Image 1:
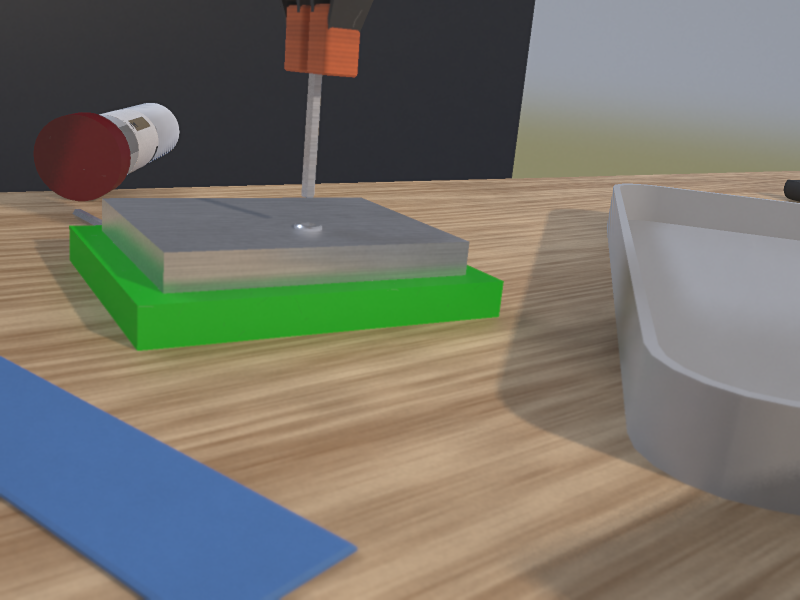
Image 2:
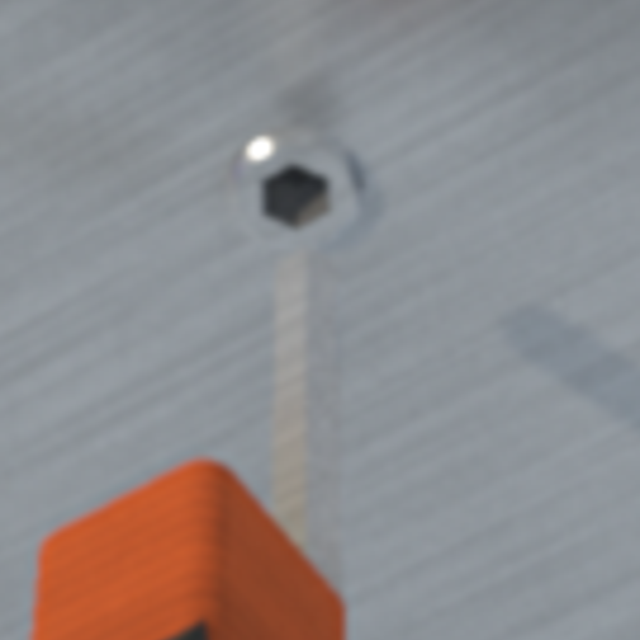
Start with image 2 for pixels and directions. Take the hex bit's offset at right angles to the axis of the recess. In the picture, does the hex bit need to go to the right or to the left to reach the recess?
It needs to go to the left.

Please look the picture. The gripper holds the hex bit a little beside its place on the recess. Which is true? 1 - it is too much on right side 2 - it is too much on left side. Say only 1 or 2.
1
